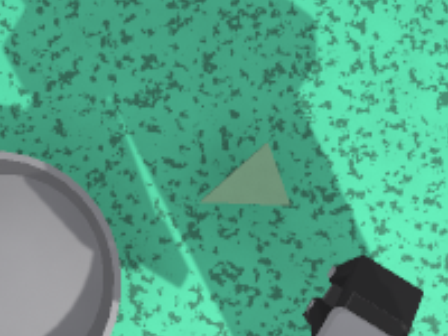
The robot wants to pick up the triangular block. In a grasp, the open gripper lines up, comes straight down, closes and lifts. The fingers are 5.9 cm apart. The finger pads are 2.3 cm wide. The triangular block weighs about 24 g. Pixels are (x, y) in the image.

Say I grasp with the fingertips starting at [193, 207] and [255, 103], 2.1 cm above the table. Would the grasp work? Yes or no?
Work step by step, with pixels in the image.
Way in: clear.
The fingers overlap it by 2.1 cm from their tips.
Width at the pads: 1.9 cm
Once gripped, the pads press on it about 20° from head-on.
Weight: about 24 g
Center of mass: [251, 182], 1.5 cm horizontally from the middle of where it's gripped
The pads can hold that.
Answer: Yes
